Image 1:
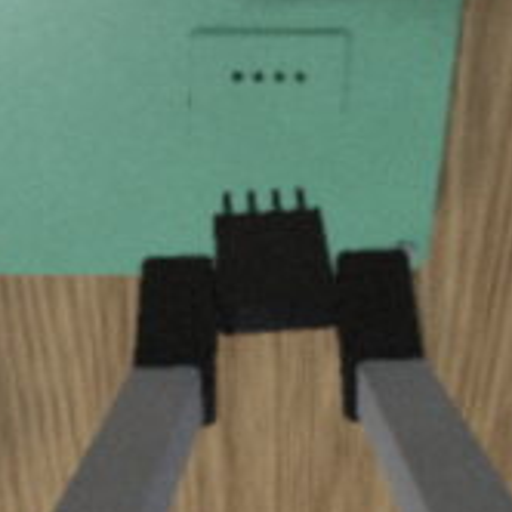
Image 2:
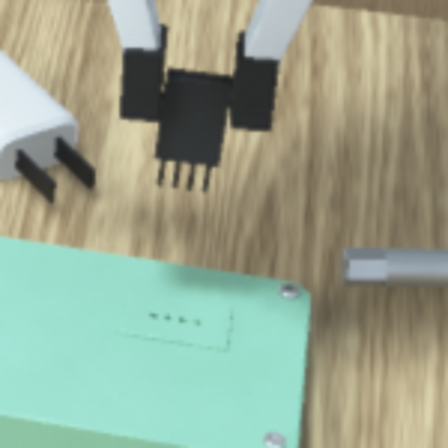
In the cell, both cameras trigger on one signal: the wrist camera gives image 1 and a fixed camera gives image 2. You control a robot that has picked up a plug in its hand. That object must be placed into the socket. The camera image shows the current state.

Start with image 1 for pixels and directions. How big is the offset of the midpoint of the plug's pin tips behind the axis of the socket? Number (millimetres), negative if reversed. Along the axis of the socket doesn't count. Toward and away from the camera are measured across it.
-2.0
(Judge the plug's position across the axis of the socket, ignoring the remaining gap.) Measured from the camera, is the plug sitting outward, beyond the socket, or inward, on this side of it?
Inward
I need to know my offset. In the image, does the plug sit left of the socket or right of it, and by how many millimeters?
Left of it, 2.3 mm
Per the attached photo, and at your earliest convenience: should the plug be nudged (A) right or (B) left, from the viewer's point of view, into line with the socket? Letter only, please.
A
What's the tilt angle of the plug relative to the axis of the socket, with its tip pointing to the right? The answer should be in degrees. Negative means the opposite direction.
-2
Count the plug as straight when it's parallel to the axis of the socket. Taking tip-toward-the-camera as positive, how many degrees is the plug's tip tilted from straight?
-3 degrees
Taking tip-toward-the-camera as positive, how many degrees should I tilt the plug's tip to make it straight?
3 degrees
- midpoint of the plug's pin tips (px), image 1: (262, 193)
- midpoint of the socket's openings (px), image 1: (269, 77)
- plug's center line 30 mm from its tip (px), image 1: (278, 313)
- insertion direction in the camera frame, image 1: [-0.04, -0.65, 0.76]
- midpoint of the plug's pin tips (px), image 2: (182, 187)
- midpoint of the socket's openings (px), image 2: (176, 318)
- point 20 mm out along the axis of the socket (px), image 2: (184, 254)
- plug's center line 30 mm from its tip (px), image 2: (199, 80)
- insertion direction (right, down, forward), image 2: [0.02, 0.83, 0.56]
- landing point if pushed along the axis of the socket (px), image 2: (166, 312)
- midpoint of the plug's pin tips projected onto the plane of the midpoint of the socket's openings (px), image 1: (254, 67)
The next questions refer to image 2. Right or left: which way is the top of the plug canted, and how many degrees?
Right, 2 degrees
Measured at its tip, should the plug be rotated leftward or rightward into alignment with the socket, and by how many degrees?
Rightward, 2°
